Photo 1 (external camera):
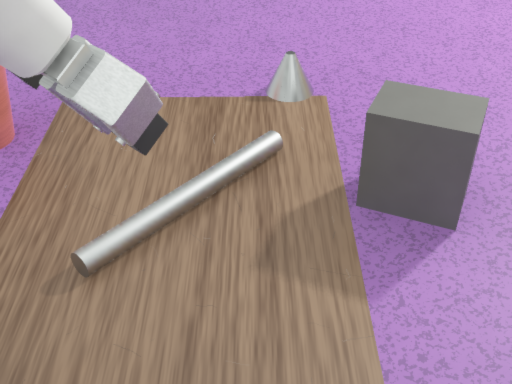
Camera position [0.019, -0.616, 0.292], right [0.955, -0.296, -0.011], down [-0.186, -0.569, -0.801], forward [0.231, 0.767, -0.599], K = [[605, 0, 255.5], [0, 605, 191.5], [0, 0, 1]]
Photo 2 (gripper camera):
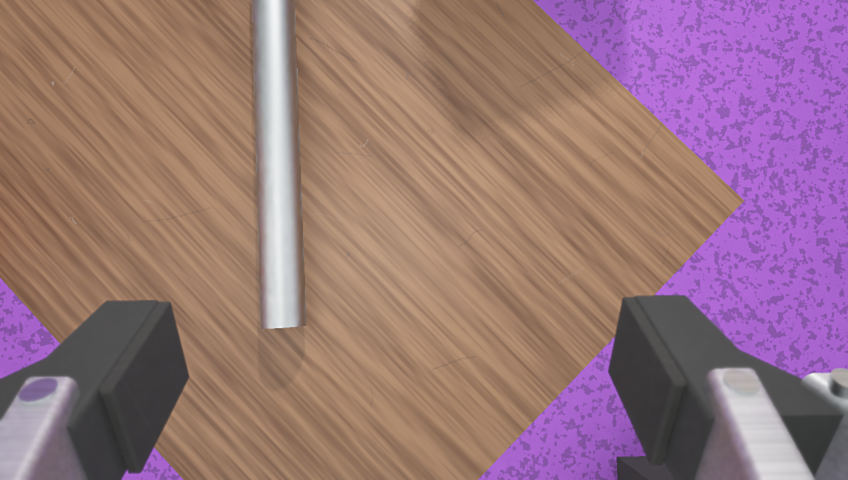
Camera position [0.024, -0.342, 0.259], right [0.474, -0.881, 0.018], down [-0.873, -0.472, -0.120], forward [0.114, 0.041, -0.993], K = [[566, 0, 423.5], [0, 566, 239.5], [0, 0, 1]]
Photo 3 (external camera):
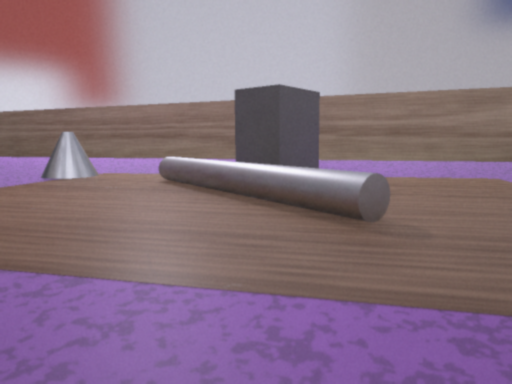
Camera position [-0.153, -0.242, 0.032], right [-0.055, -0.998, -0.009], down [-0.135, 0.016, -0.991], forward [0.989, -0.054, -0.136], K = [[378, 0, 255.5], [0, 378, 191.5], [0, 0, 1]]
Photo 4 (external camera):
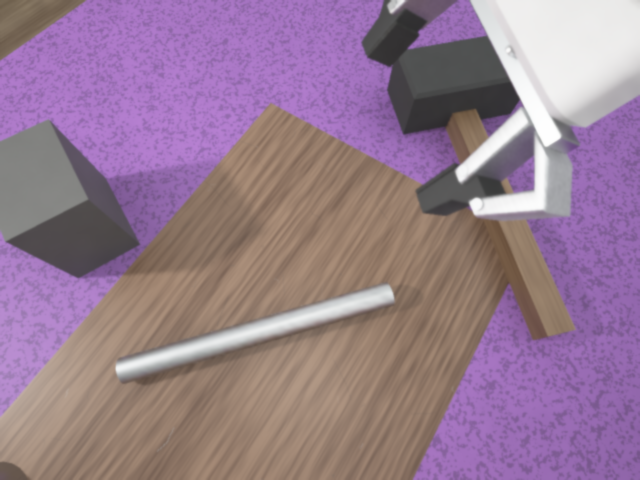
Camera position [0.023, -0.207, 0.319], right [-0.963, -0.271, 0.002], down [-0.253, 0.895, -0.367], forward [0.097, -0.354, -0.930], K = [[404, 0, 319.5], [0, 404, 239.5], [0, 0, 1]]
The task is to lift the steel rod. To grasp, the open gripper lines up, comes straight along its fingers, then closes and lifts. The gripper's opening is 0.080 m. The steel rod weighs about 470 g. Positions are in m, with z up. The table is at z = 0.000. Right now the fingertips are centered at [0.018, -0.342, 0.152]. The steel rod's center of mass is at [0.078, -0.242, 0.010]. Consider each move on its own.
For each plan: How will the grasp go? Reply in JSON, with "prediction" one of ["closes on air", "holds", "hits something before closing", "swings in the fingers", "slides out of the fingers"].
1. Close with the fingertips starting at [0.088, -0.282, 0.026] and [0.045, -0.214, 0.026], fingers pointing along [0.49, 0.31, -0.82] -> {"prediction": "closes on air"}
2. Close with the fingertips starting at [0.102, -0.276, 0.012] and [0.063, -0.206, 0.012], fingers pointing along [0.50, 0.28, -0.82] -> {"prediction": "holds"}
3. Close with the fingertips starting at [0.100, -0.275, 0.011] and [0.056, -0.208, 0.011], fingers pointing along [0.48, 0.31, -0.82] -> {"prediction": "holds"}
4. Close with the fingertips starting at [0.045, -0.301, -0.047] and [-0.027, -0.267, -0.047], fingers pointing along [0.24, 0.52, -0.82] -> {"prediction": "hits something before closing"}
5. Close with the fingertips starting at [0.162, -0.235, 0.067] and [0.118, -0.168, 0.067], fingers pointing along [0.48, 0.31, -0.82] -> {"prediction": "closes on air"}
